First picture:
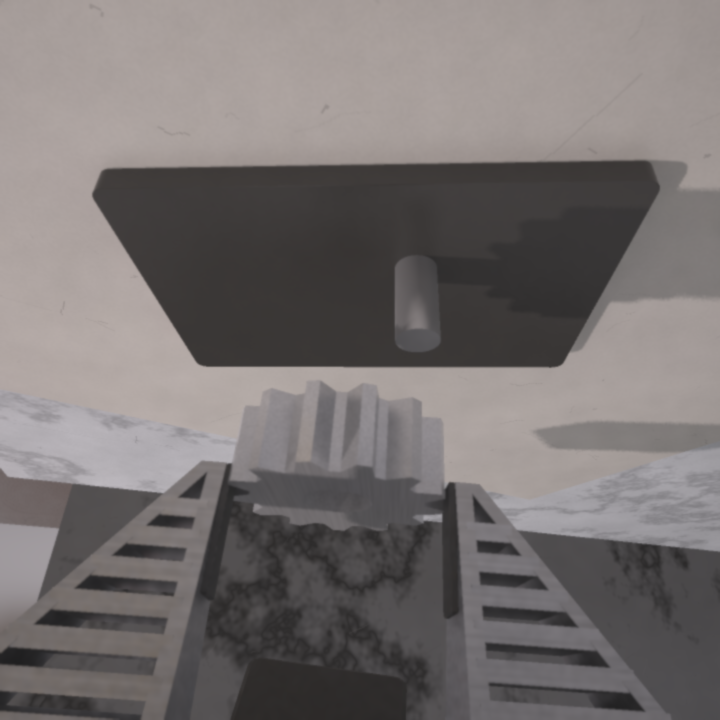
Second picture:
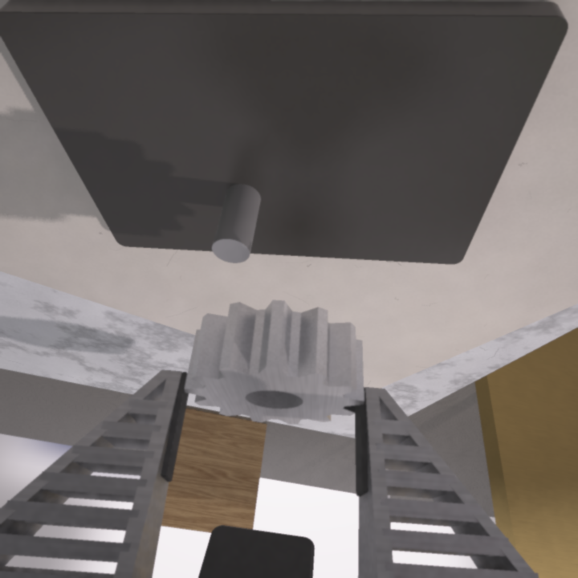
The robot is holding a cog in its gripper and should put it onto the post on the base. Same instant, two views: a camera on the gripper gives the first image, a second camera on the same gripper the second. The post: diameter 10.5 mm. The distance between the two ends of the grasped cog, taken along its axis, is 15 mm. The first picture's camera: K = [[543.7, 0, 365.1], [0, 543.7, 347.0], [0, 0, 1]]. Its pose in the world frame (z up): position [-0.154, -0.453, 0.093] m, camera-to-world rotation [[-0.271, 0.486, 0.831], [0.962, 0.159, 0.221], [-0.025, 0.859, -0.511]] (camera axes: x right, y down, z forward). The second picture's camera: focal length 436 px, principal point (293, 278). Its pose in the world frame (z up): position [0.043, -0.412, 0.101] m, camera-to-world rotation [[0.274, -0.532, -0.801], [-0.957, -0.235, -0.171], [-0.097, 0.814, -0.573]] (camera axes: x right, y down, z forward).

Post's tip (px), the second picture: (230, 251)
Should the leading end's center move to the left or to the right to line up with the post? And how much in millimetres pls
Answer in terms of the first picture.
16 mm right
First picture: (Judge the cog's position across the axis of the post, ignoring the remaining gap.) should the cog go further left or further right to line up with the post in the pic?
further right
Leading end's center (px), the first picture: (343, 429)
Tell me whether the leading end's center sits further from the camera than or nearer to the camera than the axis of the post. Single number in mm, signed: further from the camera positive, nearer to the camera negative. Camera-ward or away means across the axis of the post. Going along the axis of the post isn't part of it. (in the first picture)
-4
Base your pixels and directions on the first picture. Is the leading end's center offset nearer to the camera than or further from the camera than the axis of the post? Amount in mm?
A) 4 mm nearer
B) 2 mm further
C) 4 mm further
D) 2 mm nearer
A
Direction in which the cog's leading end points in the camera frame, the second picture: [0.06, -0.84, 0.54]
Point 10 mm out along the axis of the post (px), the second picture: (224, 281)
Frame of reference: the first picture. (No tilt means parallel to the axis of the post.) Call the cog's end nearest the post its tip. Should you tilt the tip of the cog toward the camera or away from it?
toward
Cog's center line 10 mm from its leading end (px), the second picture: (275, 380)
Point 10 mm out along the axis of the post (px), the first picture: (419, 379)
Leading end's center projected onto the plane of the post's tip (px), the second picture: (289, 264)
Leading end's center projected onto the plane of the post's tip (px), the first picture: (348, 330)
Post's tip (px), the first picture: (417, 340)
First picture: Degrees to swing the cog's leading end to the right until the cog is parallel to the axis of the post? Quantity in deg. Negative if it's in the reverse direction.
-2
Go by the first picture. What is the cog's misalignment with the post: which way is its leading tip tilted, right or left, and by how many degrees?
Right, 2 degrees
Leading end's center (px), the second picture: (279, 341)
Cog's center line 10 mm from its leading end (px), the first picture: (338, 477)
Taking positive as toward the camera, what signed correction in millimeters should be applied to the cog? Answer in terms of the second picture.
+1 mm
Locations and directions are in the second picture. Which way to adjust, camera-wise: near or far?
Near.
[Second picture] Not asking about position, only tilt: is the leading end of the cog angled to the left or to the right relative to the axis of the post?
Left
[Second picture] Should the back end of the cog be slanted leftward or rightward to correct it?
It should be slanted leftward.
